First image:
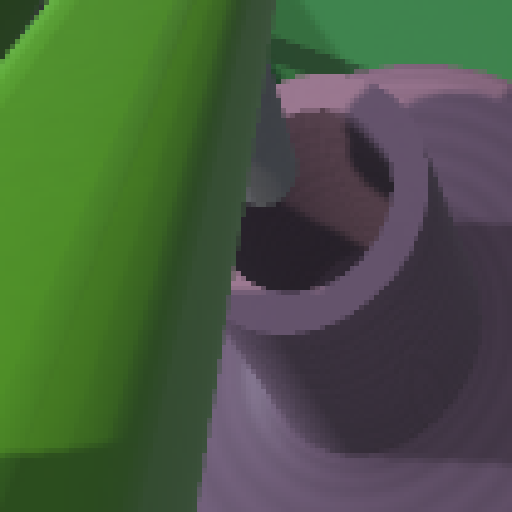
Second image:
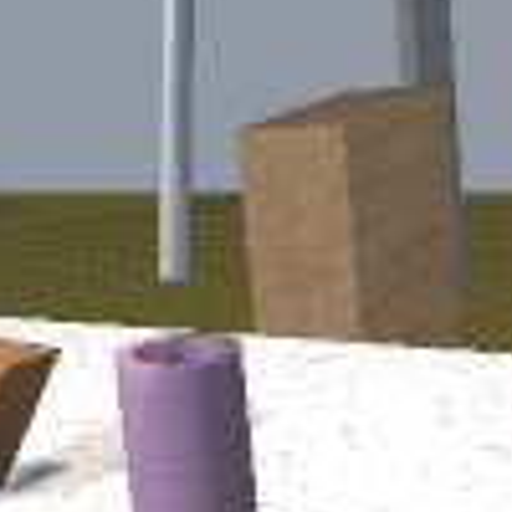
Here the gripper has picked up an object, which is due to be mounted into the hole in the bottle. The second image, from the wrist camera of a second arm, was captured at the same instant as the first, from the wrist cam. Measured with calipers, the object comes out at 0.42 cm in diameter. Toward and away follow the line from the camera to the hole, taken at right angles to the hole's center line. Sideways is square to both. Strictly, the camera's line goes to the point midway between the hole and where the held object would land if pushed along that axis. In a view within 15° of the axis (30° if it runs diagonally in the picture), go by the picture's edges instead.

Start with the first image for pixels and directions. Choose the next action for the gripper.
Tilt the object's back end 2.9° left and 6.3° farther from the camera, pivoting on its tip. Then push it straight in.
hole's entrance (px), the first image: (305, 198)
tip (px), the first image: (265, 172)
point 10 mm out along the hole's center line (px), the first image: (279, 146)
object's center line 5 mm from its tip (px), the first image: (258, 149)
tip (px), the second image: (173, 276)
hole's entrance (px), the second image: (177, 350)
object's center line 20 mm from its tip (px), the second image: (175, 128)
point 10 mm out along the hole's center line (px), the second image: (169, 280)
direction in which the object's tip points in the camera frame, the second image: [-0.01, 0.98, 0.19]
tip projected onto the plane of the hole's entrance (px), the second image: (181, 354)
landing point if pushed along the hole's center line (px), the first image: (296, 229)

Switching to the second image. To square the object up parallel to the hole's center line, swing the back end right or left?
left

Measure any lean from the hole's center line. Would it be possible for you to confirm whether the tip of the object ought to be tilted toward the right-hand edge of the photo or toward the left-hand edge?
It ought to be tilted toward the right-hand edge.
